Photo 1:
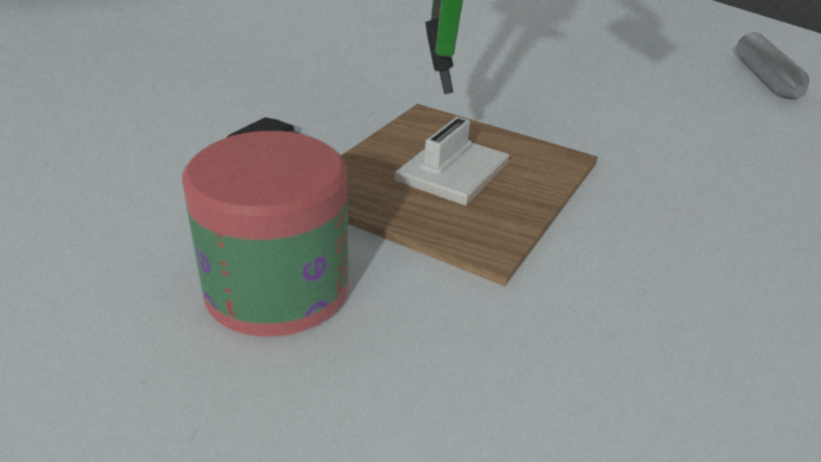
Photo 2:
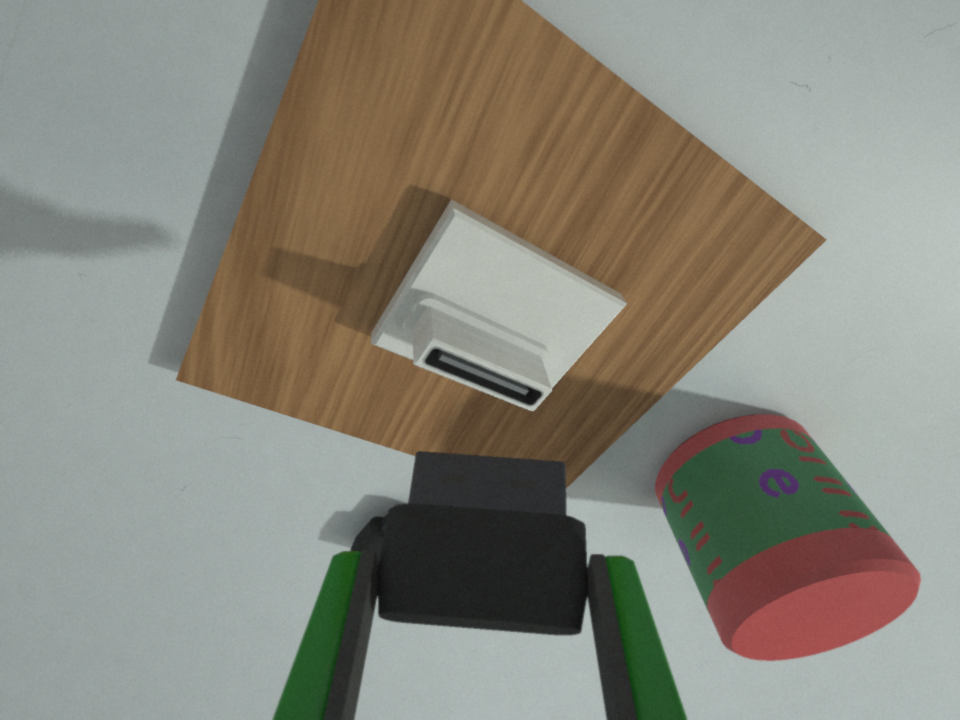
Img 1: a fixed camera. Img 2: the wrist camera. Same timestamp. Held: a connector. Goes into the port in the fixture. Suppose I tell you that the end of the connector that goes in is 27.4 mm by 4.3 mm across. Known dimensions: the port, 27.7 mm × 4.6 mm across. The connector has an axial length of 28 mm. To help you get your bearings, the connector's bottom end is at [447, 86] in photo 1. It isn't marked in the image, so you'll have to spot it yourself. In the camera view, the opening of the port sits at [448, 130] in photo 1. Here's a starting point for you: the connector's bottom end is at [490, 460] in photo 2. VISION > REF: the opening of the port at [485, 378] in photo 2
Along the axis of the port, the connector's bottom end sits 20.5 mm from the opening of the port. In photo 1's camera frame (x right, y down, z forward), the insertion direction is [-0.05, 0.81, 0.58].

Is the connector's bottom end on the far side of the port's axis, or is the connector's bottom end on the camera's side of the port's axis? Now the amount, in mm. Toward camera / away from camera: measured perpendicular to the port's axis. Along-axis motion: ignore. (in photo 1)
Far side, 1.4 mm
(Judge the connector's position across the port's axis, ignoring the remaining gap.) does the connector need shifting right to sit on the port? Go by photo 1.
yes
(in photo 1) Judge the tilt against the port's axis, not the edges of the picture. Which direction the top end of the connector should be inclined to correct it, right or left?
It should be inclined to the right.
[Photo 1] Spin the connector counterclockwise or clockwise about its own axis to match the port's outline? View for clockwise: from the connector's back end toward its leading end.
Clockwise
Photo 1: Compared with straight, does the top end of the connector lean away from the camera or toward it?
away
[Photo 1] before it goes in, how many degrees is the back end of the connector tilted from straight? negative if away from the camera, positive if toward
-9°
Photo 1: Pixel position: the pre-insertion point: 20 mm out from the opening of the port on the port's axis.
[452, 89]
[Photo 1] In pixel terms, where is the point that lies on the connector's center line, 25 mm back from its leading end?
[435, 30]
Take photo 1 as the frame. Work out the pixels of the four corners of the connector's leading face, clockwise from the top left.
[440, 81], [449, 79], [453, 92], [444, 94]
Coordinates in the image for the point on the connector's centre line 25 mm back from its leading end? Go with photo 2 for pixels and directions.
[480, 605]
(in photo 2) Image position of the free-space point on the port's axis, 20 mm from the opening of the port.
[499, 449]
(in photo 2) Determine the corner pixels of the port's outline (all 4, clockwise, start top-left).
[433, 346], [544, 392], [532, 406], [422, 362]
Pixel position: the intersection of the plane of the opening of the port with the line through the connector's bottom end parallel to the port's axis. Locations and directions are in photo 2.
[477, 387]
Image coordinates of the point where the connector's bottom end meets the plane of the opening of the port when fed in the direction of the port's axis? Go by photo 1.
[443, 128]
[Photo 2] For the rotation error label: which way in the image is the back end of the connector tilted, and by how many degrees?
Left, 12°
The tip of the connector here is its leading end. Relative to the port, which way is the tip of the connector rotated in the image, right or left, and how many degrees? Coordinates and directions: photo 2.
Right, 12 degrees
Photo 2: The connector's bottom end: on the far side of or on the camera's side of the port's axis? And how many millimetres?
Far side, 2.1 mm
